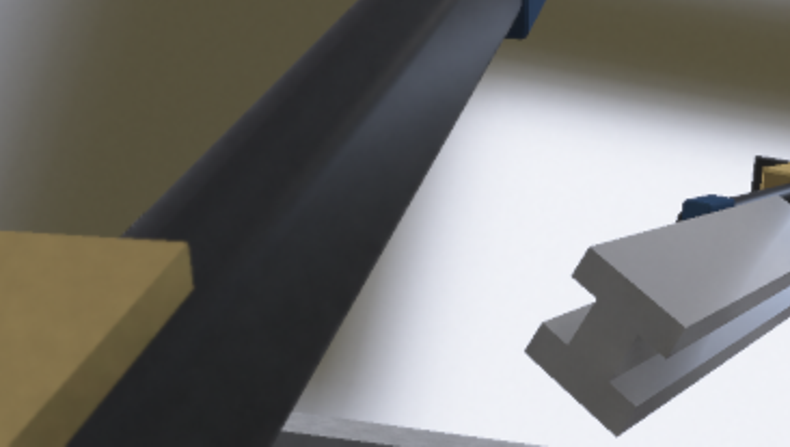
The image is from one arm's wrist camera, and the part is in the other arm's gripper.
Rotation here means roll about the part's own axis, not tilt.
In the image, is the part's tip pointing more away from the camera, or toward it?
toward
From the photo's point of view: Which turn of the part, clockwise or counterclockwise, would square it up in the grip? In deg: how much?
26° counterclockwise
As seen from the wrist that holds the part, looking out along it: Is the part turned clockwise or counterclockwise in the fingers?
counterclockwise
